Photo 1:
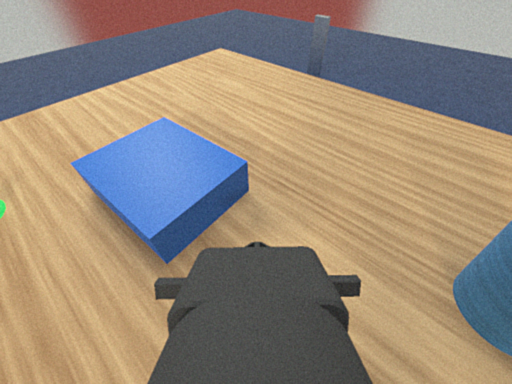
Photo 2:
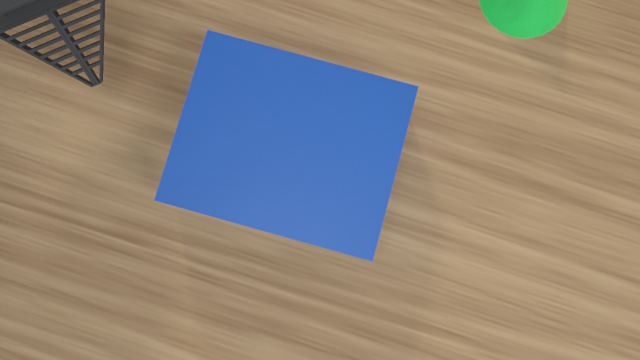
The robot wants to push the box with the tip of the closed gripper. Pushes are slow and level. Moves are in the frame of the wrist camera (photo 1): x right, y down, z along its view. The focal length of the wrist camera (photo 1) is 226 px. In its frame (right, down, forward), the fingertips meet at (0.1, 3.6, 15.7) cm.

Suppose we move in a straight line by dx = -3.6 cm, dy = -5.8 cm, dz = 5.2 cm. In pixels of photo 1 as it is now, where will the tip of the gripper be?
(217, 168)

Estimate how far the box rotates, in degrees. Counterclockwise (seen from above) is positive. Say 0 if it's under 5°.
12
